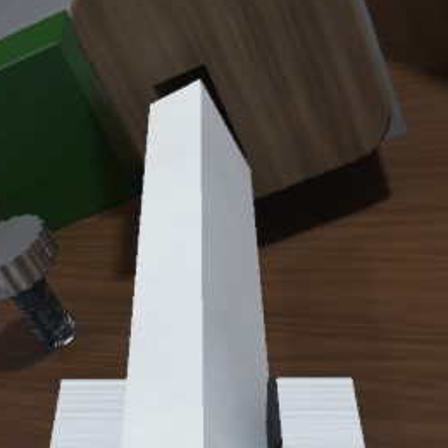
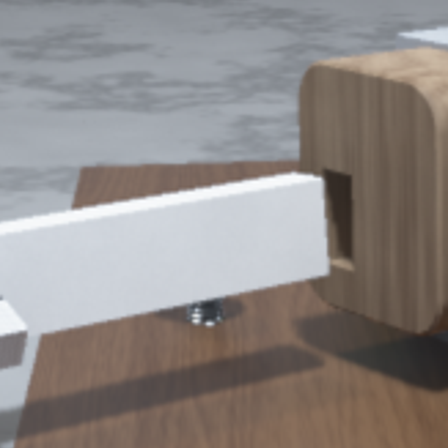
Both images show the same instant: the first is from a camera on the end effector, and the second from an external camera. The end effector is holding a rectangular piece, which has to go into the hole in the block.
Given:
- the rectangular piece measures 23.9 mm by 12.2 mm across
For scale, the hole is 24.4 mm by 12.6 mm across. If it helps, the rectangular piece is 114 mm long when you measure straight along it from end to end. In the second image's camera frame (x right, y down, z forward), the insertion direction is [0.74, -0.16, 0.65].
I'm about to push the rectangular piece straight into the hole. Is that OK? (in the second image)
Not yet. Turn the rectangular piece 4 degrees clockwise, as seen from its rear end. Then push it straight in.

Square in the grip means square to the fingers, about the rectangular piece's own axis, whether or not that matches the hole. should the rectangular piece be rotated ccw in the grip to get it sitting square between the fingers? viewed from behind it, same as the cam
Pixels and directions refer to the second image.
no

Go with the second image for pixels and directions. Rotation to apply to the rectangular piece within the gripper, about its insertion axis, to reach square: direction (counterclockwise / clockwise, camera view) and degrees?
clockwise, 28°
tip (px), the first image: (201, 138)
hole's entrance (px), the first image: (201, 122)
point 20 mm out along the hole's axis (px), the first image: (201, 163)
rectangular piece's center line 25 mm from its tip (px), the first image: (201, 194)
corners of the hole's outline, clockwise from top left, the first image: (152, 86), (204, 63), (247, 157), (197, 177)
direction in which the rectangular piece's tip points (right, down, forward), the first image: [-0.01, -0.64, 0.77]
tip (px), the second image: (311, 223)
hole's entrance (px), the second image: (338, 219)
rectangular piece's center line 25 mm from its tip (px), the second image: (224, 240)
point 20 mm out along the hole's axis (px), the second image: (270, 231)
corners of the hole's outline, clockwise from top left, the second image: (322, 167), (351, 175), (354, 271), (324, 261)
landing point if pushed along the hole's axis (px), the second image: (338, 218)
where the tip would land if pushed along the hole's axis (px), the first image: (201, 122)
